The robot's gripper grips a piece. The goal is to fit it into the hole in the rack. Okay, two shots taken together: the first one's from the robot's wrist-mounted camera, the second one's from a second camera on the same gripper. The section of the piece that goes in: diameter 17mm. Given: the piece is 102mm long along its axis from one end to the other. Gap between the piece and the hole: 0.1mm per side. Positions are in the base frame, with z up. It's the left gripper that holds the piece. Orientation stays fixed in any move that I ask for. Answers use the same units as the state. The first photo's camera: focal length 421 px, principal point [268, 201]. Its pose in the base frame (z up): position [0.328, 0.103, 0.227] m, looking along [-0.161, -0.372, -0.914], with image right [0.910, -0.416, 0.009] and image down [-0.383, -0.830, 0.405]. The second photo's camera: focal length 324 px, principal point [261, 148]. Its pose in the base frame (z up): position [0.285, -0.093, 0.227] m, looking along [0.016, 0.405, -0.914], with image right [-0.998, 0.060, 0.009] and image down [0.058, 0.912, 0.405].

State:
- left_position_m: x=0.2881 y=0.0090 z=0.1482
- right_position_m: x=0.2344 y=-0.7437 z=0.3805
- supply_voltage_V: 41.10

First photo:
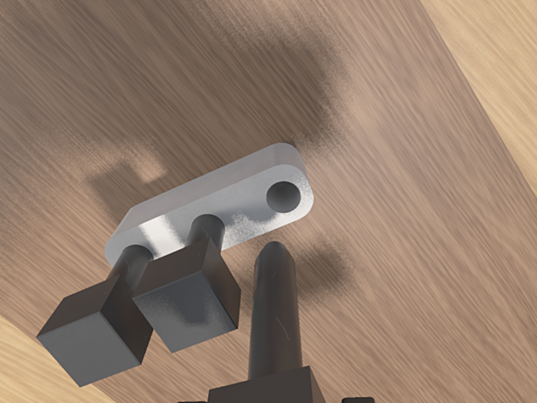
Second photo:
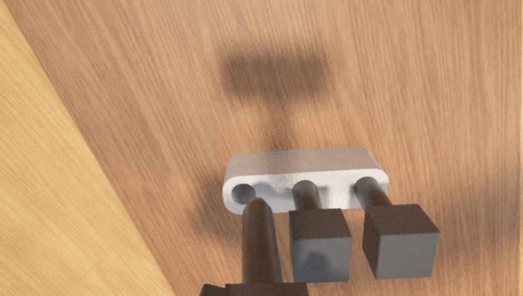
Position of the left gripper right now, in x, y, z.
x=0.2881 y=0.0090 z=0.1482

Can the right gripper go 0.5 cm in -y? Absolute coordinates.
x=0.2344 y=-0.7487 z=0.3805

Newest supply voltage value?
41.10 V

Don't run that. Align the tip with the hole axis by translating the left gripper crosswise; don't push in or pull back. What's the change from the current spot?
x=0.0100 y=0.0101 z=0.0000
